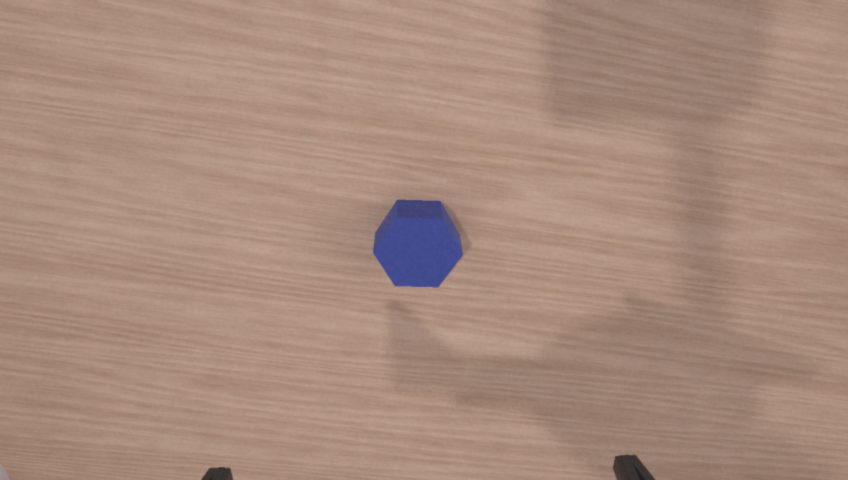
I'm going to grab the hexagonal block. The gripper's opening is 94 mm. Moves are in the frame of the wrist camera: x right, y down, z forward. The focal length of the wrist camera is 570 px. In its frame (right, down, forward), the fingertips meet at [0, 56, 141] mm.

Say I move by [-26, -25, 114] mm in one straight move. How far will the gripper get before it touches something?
All the way
